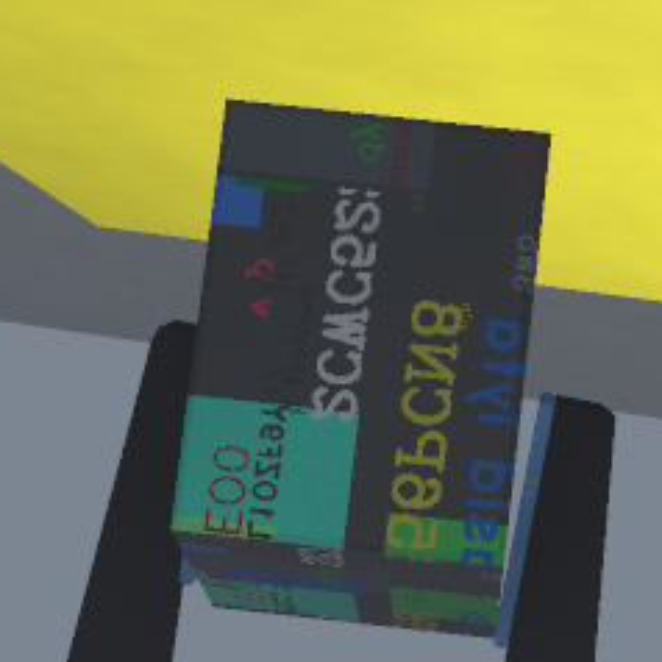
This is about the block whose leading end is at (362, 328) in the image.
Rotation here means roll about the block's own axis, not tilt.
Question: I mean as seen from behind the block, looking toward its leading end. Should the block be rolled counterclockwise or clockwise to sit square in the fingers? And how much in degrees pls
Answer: 5 degrees counterclockwise

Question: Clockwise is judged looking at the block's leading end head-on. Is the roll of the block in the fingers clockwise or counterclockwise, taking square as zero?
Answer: counterclockwise

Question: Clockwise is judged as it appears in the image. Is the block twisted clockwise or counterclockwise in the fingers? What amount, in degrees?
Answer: 5 degrees counterclockwise

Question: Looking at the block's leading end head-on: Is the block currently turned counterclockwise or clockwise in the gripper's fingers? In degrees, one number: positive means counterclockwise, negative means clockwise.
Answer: +5
